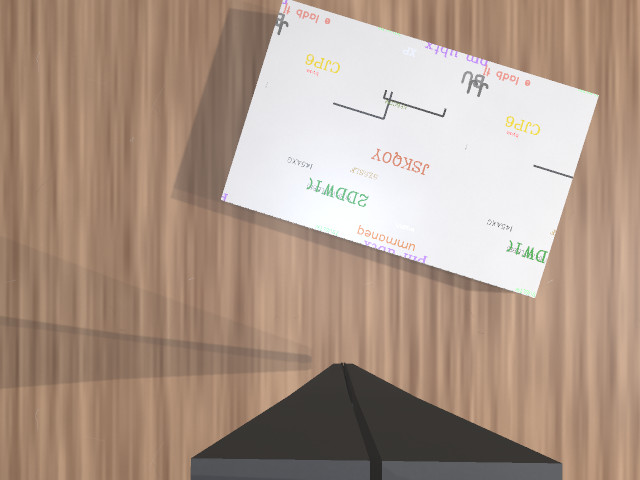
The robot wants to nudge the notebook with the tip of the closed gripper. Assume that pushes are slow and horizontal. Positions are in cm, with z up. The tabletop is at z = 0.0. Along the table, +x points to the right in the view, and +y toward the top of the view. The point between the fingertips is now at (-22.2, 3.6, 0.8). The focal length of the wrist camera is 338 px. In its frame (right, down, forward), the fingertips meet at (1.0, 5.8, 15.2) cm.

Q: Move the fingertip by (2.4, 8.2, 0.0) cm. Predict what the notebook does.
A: It slides along with almost no turn.

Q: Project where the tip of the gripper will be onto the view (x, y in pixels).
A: (396, 188)

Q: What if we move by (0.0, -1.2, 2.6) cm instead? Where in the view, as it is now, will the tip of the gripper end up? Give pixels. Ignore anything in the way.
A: (347, 430)
